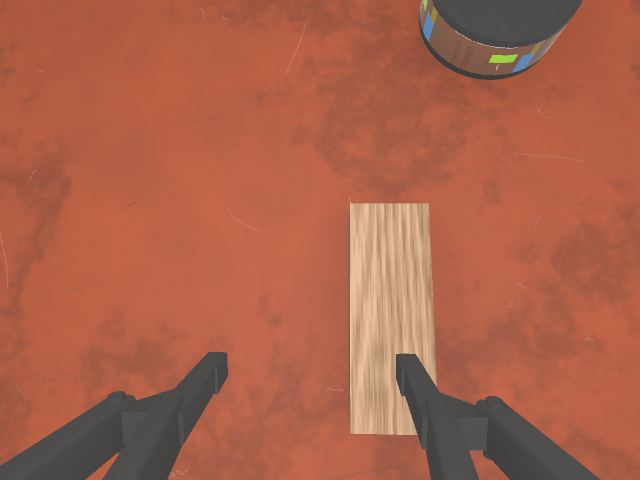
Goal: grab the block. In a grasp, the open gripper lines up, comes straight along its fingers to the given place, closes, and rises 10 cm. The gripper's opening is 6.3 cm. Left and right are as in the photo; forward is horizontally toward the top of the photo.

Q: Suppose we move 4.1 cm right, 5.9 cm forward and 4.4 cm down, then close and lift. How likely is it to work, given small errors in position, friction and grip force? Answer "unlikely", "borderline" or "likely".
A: borderline

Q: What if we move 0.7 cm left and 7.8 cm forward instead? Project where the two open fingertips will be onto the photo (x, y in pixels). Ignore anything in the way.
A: (220, 170) and (371, 169)

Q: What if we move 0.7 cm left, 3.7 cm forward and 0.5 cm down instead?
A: (218, 269) and (372, 269)
